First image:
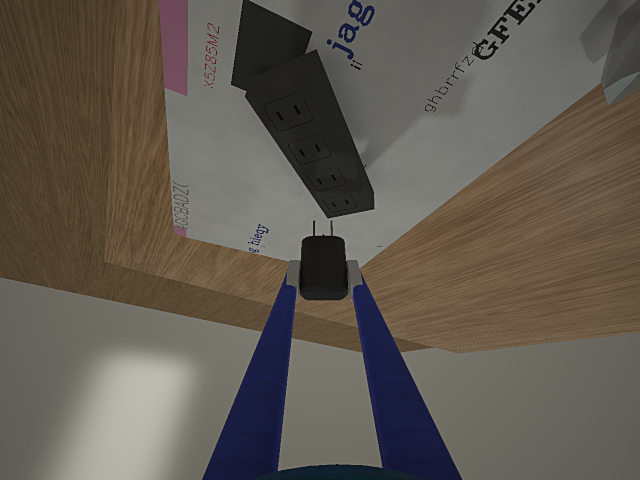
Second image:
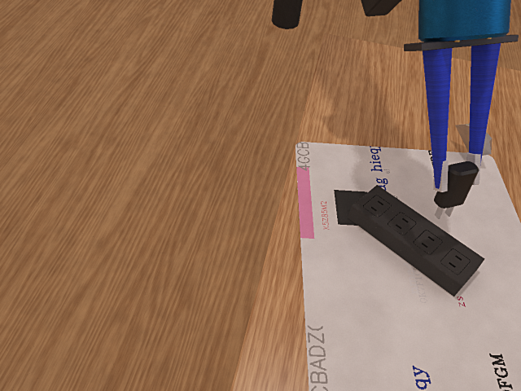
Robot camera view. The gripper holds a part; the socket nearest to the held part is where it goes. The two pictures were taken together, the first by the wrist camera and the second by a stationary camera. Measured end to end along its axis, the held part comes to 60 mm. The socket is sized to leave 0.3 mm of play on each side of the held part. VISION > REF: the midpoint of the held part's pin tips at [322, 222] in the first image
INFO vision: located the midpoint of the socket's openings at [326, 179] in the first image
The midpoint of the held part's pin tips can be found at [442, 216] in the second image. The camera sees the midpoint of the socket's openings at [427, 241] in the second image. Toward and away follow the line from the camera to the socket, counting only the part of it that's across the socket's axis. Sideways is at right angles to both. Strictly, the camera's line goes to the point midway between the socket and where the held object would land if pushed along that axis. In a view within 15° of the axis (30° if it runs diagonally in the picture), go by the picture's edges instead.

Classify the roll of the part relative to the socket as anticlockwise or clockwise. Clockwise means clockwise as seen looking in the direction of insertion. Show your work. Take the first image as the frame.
Across its tip, its midline runs from [313, 222] to [332, 222]
Matched to the socket, that would run from [314, 225] to [331, 220]
So it's rolled about 24° clockwise
Final answer: Clockwise

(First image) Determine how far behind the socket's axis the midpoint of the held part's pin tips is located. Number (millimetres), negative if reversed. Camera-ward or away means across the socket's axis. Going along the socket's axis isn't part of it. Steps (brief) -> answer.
The first image: tip at [322, 222], socket at [326, 179]
The second image: tip at [442, 216], socket at [427, 241]
Let g be the gap along the axis, d the offset away from the first image's camera, and s the offset to the right in the first image
s ≈ -0.7 mm
In the first image it looks 31.8 mm out along the axis: 0.73 g + 0.68 d = 31.8
In the second image it looks 28.7 mm out along the axis: 0.68 g - 0.44 d + 0.59 s = 28.7
Solving: g = 43.1 mm, d = 0.5 mm
Final answer: 0.5

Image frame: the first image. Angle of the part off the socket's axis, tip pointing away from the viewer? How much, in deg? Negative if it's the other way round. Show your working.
Tip at [322, 222]
50 mm back along its center line: [323, 281]
If it were straight, that would be at [318, 285]
The difference has a component of 3.8 px toward the viewer
At about 0.6 px/mm, that's 3.8 / 0.6 = 6.3 mm
Its back end leans asin(6.3 / 50) = 7° that way, so its tip points away from the viewer
Final answer: 7

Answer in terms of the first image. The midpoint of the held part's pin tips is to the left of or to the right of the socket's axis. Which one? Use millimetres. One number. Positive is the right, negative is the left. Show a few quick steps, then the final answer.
Tip at [322, 222], socket at [326, 179]
Gap along the axis ≈ 43.1 mm
Pushed straight in, it lands at [325, 180]
Its miss has a component of 0.8 px to the left
Scale that way ≈ 1.21 px/mm
Offset = 0.8 / 1.21 = 0.7 mm
Final answer: -0.7

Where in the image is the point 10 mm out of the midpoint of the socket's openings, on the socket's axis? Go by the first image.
[325, 188]

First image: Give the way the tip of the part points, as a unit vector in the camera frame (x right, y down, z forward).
[-0.01, -0.78, 0.62]

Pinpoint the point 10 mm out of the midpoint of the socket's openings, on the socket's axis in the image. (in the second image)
[431, 236]

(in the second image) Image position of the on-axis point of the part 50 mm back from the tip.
[460, 175]

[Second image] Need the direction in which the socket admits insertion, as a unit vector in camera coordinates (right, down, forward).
[-0.08, 0.66, 0.75]

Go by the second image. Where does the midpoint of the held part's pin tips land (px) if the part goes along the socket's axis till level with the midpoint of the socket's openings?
[427, 242]
